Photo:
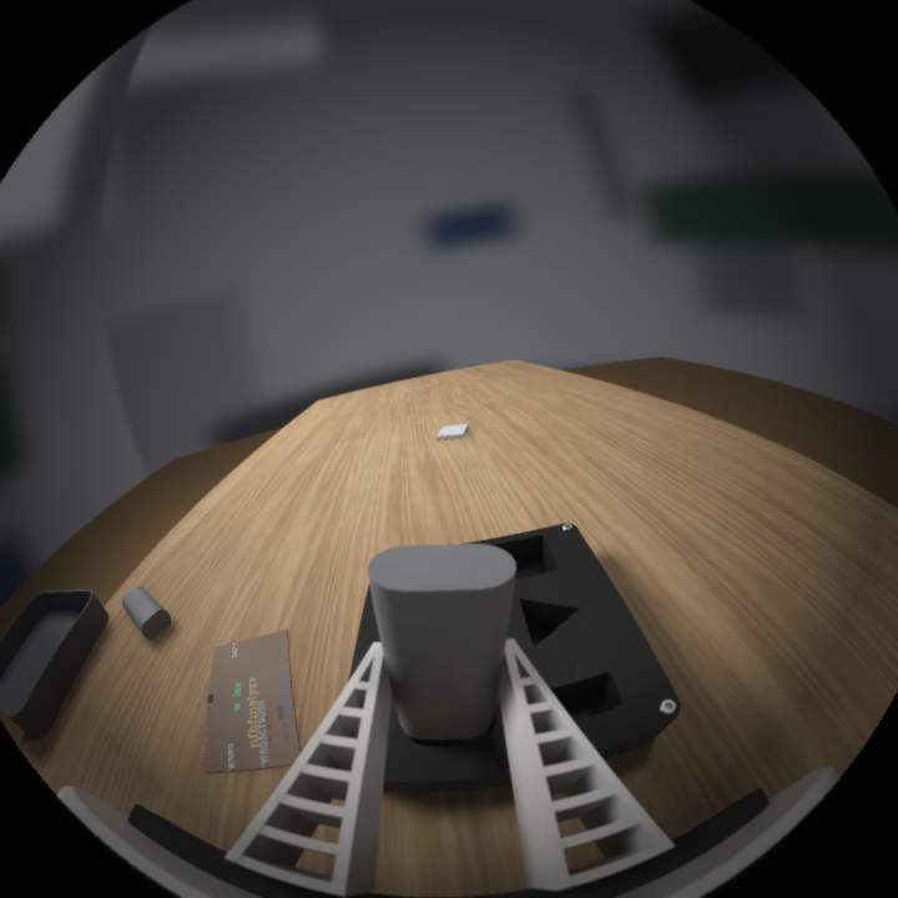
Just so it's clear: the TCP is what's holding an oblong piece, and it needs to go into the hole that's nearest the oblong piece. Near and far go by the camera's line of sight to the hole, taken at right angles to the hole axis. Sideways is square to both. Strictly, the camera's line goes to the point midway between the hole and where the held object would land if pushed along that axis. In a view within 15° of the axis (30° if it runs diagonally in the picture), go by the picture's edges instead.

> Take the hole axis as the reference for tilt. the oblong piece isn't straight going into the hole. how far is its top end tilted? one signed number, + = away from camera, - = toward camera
+2°

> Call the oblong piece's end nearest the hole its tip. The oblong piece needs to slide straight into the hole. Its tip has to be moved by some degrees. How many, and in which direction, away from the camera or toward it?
2 degrees, away from the camera.

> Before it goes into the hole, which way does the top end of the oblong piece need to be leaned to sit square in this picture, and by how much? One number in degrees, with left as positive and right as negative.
11°

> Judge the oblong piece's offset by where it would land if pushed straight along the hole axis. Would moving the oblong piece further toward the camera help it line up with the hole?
Yes

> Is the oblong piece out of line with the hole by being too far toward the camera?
No
